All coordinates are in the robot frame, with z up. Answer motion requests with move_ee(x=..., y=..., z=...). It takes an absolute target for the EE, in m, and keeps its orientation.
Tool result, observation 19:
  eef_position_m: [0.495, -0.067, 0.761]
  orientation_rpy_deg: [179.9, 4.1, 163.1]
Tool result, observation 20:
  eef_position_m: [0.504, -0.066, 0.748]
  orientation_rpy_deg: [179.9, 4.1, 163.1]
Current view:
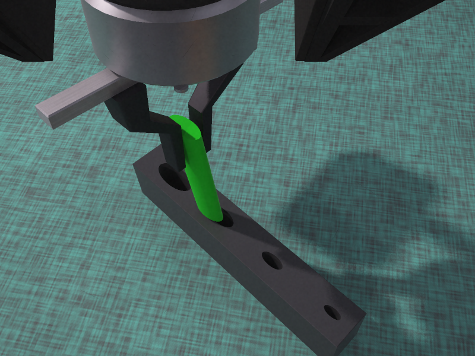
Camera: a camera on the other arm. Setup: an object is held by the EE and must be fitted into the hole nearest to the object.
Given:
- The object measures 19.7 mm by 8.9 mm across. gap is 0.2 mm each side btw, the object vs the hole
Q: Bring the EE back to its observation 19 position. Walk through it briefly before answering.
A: Now at [0.504, -0.066, 0.748]
Move by [-0.009, -0.001, 0.013]
x: 0.504 - 0.009 = 0.495
y: -0.066 - 0.001 = -0.067
z: 0.748 + 0.013 = 0.761
Answer: move_ee(x=0.495, y=-0.067, z=0.761)
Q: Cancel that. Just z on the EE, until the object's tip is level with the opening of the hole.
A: move_ee(x=0.504, y=-0.066, z=0.745)
